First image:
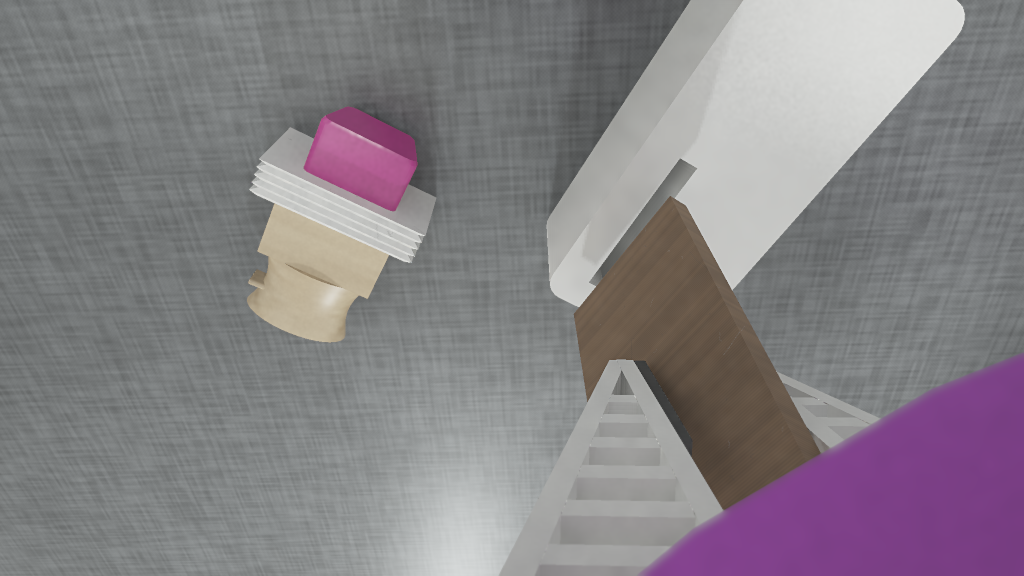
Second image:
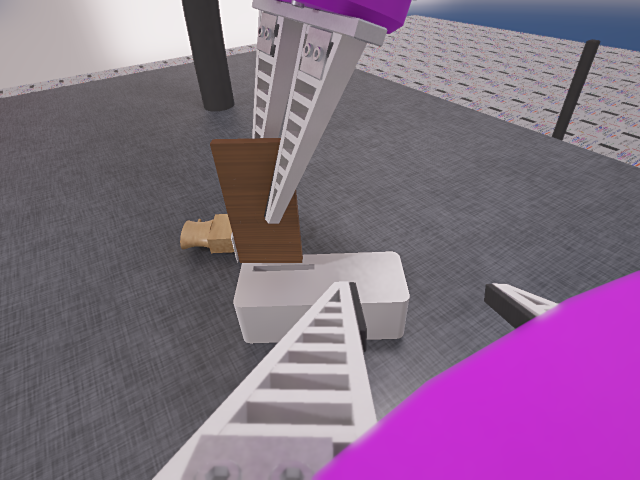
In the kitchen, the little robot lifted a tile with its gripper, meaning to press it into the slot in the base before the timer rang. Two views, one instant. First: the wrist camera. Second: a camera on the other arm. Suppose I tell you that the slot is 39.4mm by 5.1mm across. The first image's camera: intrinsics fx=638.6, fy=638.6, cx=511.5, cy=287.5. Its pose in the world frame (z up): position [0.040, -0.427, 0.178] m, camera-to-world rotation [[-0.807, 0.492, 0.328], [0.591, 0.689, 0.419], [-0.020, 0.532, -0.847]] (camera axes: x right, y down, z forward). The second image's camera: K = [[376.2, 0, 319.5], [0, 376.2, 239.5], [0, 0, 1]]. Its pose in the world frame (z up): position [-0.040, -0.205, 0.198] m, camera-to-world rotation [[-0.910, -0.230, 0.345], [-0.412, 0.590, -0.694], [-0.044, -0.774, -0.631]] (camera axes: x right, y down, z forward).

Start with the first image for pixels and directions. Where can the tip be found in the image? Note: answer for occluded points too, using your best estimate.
x=626, y=262

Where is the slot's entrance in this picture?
x=640, y=228

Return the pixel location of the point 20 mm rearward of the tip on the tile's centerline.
x=641, y=308

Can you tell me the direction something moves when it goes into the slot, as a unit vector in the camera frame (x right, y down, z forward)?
[0.02, -0.53, 0.85]

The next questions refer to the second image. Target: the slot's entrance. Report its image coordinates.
x=283, y=267

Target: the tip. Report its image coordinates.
x=271, y=260

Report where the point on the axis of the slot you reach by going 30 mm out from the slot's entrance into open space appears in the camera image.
x=278, y=230

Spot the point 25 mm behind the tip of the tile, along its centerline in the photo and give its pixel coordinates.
x=266, y=229

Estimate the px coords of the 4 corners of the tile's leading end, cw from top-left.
x=241, y=257, x=302, y=257, x=302, y=263, x=240, y=263

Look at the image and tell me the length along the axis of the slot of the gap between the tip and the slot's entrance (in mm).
6.5 mm

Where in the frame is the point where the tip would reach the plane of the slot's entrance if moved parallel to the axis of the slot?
x=272, y=267

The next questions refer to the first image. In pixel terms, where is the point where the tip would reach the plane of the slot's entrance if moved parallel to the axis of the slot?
x=623, y=249

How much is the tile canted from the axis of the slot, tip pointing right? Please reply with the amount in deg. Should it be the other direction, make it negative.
-1

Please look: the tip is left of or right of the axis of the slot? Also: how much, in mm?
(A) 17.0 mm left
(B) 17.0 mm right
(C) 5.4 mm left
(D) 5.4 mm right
C

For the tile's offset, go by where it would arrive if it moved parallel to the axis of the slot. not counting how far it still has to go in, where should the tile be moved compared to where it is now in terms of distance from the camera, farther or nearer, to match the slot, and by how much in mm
nearer, 4.4 mm

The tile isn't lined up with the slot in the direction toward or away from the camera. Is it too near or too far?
Too far

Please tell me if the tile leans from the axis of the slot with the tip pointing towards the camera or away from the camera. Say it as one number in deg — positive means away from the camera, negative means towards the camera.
-1

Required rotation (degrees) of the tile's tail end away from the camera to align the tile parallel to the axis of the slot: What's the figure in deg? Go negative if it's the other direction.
-1

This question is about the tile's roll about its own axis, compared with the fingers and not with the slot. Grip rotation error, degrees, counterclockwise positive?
-32°

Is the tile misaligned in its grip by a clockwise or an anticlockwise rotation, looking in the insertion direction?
Clockwise

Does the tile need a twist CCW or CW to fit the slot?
It needs a 3° twist CCW.

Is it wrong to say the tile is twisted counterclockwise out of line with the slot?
Yes

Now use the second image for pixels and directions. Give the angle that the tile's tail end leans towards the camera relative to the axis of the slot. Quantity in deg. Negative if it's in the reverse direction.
2

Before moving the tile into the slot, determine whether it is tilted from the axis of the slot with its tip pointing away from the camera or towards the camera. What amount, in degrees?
Away, 2 deg

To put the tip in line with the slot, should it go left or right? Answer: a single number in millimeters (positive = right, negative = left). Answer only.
6.8

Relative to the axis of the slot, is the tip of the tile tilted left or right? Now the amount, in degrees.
0 deg
